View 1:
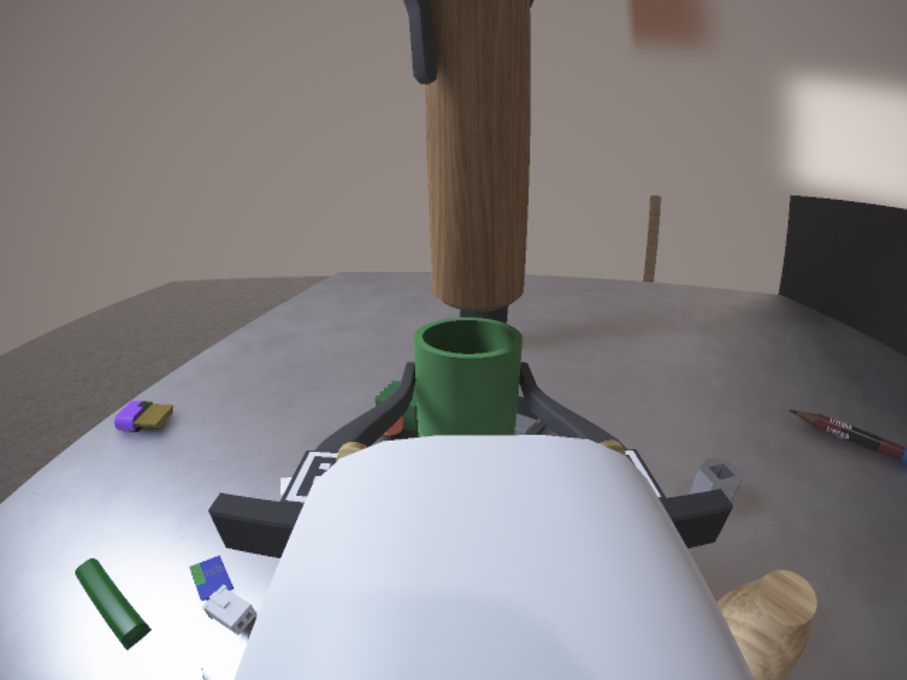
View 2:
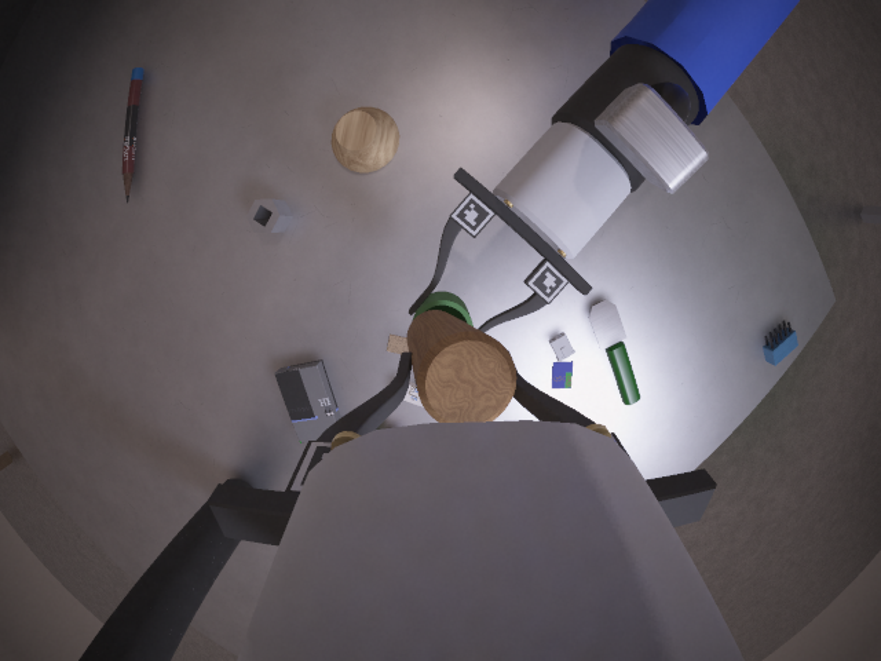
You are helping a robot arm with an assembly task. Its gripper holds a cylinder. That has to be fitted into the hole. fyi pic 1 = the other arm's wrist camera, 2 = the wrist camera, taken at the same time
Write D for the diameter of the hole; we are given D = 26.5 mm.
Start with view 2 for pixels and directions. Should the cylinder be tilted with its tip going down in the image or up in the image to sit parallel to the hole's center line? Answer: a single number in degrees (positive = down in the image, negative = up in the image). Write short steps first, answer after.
Tip at (434, 337)
50 mm back along its center line: (449, 357)
If it were straight, that would be at (431, 373)
The difference has a component of 15.6 px up in the image
At about 2.8 px/mm, that's 15.6 / 2.8 = 5.6 mm
Its rear end leans asin(5.6 / 50) = 6° that way, so its tip points down in the image
Answer: -6

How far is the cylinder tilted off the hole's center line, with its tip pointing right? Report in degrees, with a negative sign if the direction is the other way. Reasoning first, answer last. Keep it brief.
Tip at (434, 337)
50 mm back along its center line: (449, 357)
If it were straight, that would be at (431, 373)
The difference has a component of 17.3 px right
At about 2.95 px/mm, that's 17.3 / 2.95 = 5.9 mm
Its rear end leans asin(5.9 / 50) = 7° that way, so its tip points left
Answer: -7
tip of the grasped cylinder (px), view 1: (478, 293)
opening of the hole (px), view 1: (468, 335)
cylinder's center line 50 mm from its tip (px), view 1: (478, 112)
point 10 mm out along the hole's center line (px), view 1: (468, 302)
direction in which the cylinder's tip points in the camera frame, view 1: [0.02, 0.85, 0.52]
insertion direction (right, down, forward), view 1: [0.00, 0.93, 0.38]
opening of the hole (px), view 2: (442, 331)
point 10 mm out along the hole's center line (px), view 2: (442, 336)
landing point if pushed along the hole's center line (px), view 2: (434, 331)
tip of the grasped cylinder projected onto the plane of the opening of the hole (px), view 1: (477, 332)
